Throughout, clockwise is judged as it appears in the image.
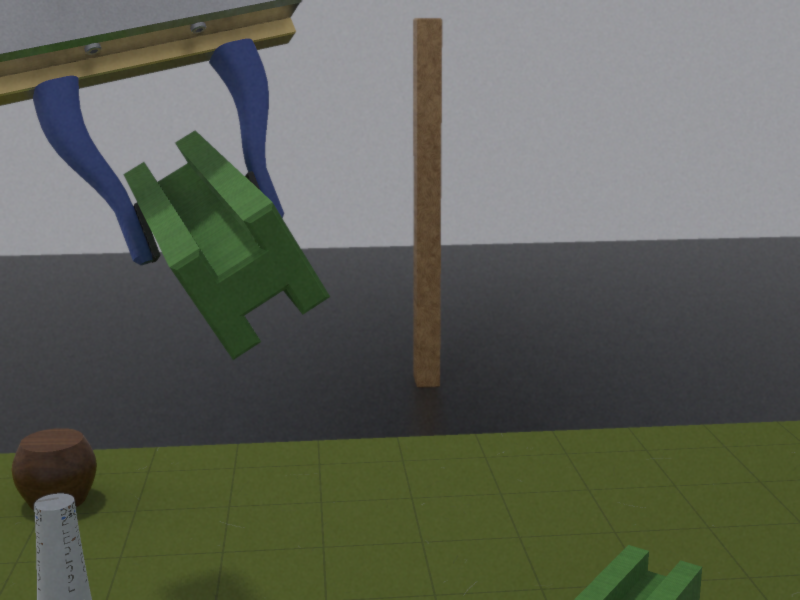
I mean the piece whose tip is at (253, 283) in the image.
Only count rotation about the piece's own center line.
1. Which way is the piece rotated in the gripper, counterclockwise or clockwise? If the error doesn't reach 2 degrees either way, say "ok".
Counterclockwise
